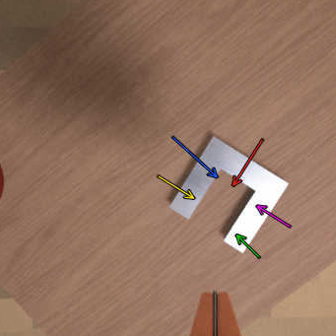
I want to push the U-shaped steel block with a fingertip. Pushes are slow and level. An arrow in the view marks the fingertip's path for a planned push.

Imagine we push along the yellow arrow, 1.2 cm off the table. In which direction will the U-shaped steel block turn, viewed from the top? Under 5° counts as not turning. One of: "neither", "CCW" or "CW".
CCW
